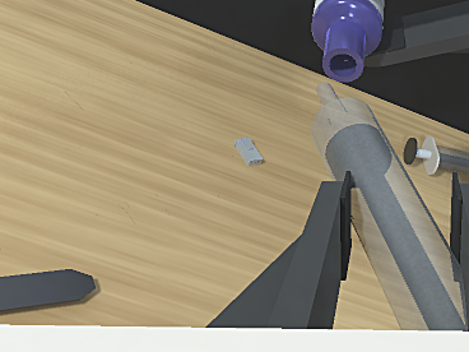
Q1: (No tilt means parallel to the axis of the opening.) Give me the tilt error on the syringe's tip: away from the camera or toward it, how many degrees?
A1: Away from the camera, 4°
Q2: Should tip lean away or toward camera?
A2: toward
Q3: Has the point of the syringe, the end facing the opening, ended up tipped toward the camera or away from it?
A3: Away from it
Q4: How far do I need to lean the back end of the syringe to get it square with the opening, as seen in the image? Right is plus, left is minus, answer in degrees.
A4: -21°
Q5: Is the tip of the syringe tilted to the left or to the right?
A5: The tip is tilted to the left.
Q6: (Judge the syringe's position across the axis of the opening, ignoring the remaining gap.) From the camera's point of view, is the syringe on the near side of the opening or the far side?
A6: The near side.
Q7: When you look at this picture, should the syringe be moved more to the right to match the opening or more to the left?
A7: right
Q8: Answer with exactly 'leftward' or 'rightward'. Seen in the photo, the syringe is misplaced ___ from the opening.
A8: leftward
